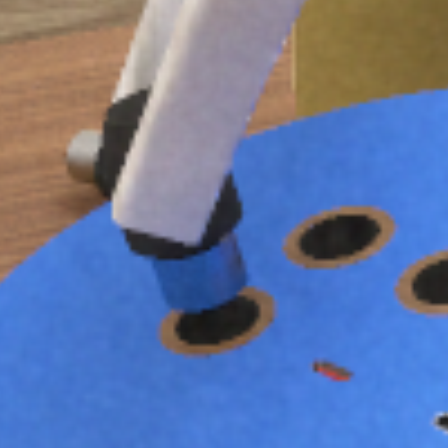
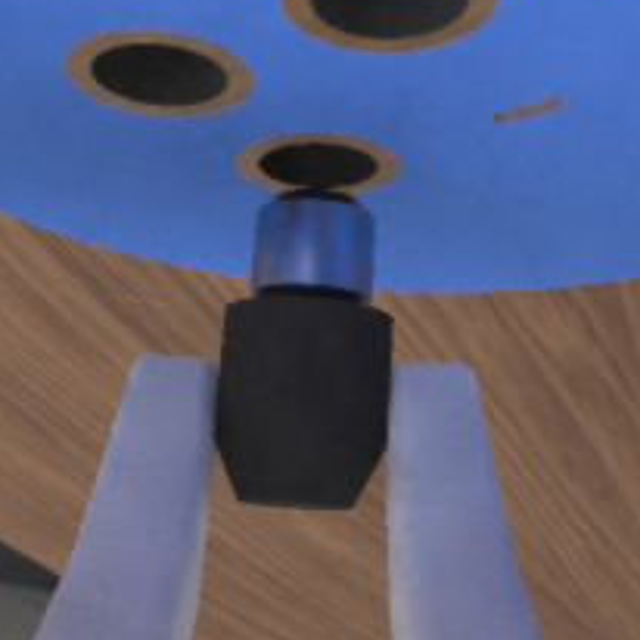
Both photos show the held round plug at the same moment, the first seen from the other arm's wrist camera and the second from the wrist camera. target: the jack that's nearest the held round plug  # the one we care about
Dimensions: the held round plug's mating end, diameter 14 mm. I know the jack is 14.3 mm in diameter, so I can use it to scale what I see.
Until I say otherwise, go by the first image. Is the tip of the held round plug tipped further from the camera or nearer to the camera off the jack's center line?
nearer

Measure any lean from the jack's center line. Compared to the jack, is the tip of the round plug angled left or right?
Right.

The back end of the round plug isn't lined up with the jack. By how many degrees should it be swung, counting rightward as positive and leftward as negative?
+2°

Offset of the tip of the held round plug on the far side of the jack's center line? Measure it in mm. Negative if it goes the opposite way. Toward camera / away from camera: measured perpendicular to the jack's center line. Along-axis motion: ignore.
0

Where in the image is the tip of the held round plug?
(210, 298)

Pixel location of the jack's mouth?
(217, 320)

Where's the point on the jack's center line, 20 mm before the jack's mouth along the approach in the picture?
(186, 217)

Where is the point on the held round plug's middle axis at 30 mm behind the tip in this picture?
(155, 138)

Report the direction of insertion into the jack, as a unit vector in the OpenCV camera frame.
[0.16, 0.84, 0.52]

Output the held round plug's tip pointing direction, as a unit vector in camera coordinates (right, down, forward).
[0.20, 0.84, 0.50]

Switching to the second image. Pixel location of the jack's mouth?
(318, 166)

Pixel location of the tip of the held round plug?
(317, 202)

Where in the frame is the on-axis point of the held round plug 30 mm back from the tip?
(298, 454)

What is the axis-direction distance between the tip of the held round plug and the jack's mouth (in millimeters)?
5 mm

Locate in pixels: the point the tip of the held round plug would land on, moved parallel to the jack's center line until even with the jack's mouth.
(318, 166)

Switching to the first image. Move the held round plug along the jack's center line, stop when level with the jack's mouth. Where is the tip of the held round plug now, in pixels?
(216, 320)
